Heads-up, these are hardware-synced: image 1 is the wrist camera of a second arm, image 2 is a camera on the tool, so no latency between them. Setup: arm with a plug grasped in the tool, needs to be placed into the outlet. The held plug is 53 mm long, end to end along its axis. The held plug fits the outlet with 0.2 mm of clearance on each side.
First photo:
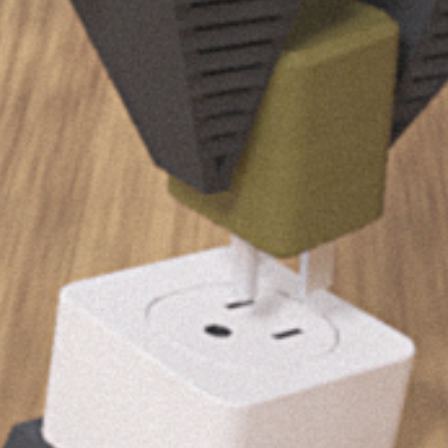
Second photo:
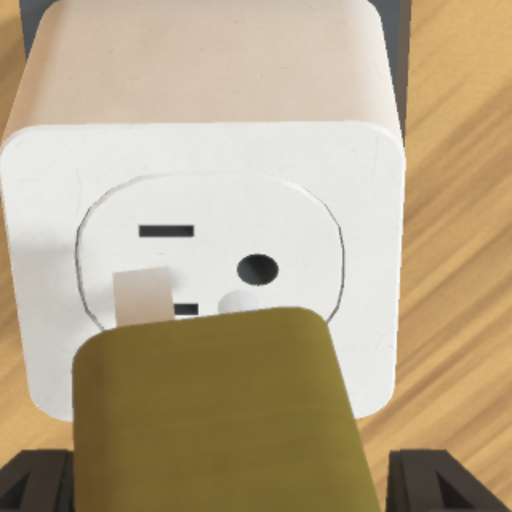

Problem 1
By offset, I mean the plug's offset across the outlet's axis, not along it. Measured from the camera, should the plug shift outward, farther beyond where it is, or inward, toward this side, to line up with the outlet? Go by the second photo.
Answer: Outward
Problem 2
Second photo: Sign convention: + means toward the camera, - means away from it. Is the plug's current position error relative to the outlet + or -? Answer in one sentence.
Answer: The error is +.
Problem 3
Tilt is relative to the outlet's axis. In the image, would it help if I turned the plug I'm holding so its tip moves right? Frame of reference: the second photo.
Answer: Yes
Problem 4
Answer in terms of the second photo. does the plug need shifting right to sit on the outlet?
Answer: yes
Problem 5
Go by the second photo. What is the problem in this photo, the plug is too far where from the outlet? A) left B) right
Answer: A
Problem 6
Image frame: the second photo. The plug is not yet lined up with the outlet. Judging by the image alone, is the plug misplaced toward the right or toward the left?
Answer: Toward the left
